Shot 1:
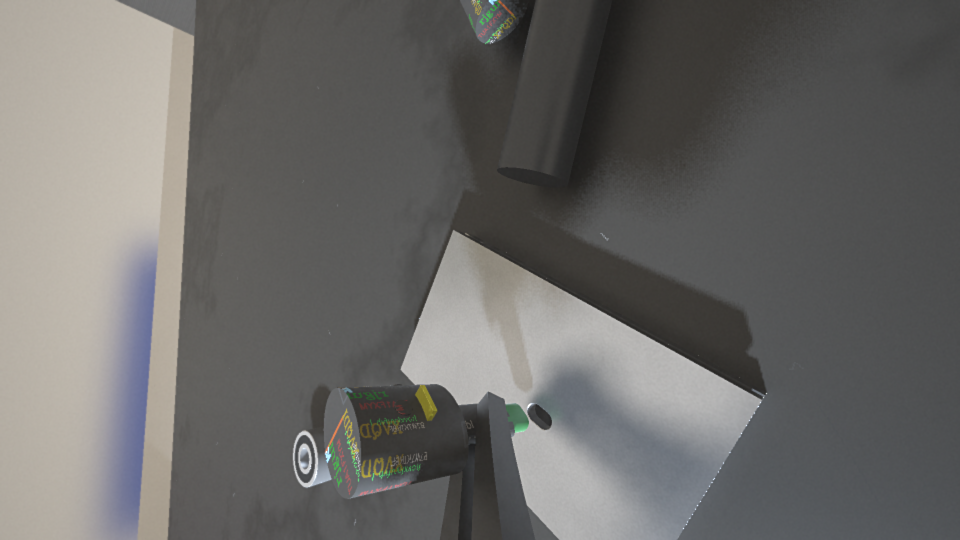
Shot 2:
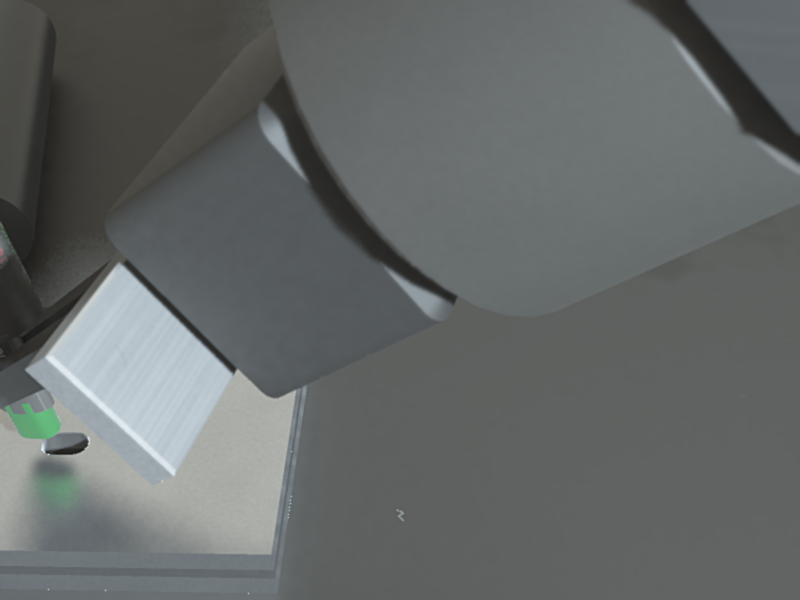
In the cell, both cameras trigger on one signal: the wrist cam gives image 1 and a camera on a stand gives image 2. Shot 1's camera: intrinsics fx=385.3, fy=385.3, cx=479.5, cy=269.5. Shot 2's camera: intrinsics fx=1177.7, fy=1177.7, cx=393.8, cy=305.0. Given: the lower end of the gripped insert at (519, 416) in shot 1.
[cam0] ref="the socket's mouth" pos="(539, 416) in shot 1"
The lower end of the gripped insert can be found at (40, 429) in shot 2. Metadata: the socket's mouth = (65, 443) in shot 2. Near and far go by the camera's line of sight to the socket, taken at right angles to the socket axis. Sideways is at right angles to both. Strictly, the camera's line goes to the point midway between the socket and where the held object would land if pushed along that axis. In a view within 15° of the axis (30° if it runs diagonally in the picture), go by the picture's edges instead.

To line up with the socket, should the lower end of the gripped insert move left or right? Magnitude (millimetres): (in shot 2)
Right, 3.8 mm
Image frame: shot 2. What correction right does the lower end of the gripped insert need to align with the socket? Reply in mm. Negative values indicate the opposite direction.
3.8
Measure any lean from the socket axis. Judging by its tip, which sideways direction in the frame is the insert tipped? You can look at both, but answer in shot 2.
Right
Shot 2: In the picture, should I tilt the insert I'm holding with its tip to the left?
Yes
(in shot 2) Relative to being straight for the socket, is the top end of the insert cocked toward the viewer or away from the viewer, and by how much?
Away from the viewer, 4°
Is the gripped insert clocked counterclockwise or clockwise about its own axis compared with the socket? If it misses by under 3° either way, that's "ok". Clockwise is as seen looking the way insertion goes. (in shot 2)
Clockwise
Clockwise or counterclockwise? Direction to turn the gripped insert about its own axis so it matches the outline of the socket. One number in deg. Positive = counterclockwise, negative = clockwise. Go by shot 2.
11
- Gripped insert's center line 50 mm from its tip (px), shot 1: (379, 434)
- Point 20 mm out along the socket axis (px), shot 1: (502, 429)
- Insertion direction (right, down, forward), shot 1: [0.66, 0.10, 0.75]
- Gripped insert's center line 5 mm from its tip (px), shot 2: (31, 412)
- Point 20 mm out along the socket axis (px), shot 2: (44, 374)
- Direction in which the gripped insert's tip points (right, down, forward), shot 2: [0.19, 0.75, 0.63]
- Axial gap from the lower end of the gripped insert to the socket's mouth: 5.9 mm
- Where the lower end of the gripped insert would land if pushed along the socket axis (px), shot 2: (47, 448)
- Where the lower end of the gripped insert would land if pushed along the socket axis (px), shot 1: (529, 413)
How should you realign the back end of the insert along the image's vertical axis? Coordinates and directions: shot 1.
Tilt it down
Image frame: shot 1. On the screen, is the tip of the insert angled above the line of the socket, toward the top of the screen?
No
